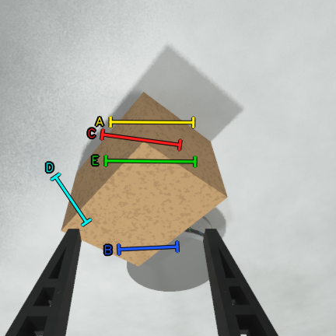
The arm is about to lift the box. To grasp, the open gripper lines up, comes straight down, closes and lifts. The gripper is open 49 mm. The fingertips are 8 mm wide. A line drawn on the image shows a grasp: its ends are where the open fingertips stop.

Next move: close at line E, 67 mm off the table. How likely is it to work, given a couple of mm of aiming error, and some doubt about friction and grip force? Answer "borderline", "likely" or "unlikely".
unlikely
